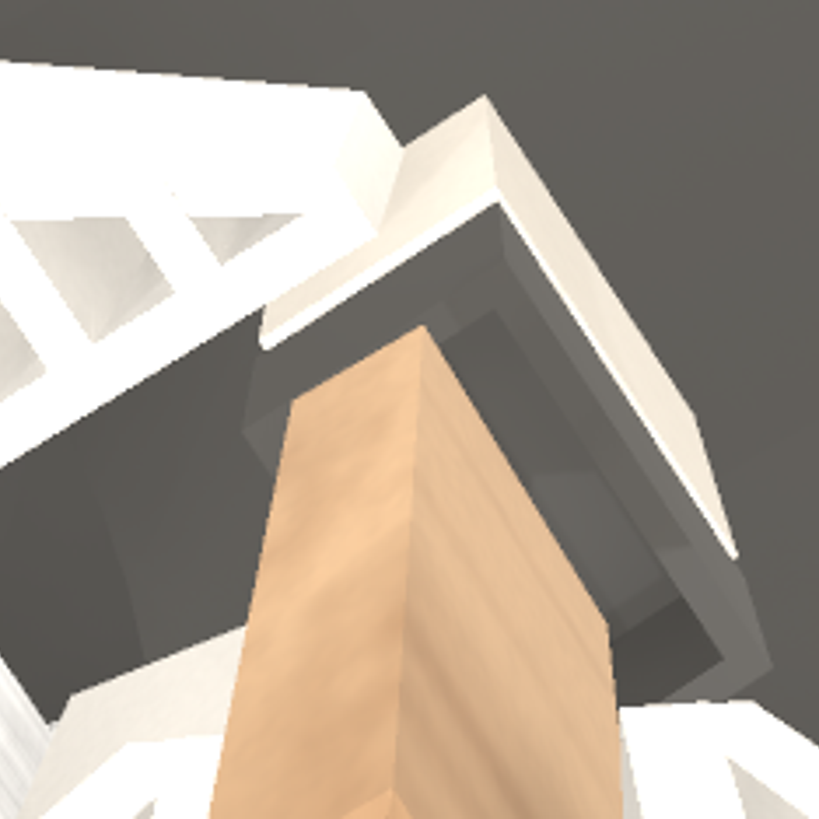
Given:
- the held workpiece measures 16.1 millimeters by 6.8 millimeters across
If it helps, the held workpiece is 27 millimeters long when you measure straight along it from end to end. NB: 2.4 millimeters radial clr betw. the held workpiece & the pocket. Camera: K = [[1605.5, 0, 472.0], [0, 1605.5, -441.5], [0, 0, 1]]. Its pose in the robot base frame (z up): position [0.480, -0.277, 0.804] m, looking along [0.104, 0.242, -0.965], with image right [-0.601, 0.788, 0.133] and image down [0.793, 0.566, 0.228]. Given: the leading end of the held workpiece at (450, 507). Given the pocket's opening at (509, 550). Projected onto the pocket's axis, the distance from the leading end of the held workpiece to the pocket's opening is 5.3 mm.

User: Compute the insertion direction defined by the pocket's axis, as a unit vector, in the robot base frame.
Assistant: [0.11, 0.20, -0.97]
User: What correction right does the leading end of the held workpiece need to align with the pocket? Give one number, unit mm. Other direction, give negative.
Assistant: 2.6
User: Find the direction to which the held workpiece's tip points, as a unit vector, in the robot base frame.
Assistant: [0.07, 0.22, -0.97]
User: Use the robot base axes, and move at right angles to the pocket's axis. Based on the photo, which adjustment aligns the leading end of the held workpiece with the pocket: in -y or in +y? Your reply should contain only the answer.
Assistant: +y
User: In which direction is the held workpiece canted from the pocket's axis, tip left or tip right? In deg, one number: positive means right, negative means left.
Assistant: 2
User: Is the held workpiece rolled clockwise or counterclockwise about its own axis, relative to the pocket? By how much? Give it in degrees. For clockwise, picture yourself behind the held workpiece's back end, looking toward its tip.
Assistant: Clockwise, 2°
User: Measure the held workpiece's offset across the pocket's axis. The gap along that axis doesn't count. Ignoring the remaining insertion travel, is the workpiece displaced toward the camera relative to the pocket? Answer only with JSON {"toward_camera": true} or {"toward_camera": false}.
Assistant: {"toward_camera": true}
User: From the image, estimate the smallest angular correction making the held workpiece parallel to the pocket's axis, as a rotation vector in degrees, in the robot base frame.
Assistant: [-1, -2, -1]
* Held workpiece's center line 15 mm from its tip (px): (443, 771)
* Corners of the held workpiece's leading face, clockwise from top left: (293, 396), (423, 319), (606, 618), (476, 693)
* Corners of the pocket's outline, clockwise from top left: (291, 440), (494, 308), (724, 659), (524, 791)
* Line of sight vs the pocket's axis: 33°
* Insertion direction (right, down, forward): [-0.04, -0.02, 1.00]
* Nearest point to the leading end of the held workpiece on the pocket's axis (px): (516, 626)
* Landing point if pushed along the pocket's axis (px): (447, 440)
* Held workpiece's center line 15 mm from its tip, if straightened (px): (459, 765)
